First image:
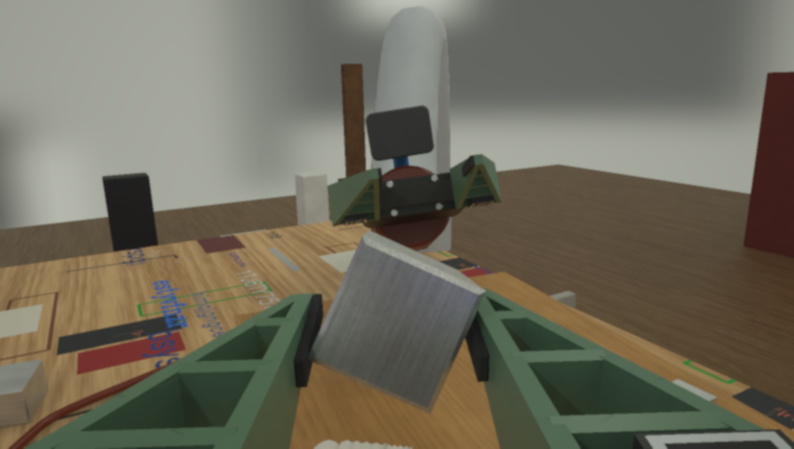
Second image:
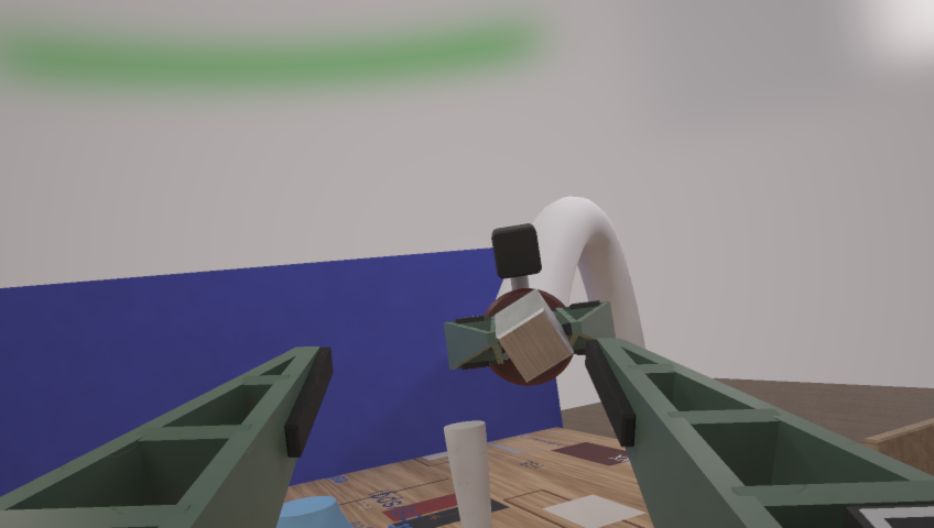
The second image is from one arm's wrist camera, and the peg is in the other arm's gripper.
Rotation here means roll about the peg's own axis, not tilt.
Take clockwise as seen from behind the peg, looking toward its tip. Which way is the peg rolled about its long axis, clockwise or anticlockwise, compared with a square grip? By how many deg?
clockwise, 26°
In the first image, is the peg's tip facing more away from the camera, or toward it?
away
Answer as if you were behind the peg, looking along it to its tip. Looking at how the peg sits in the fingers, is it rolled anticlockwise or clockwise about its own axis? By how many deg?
clockwise, 26°
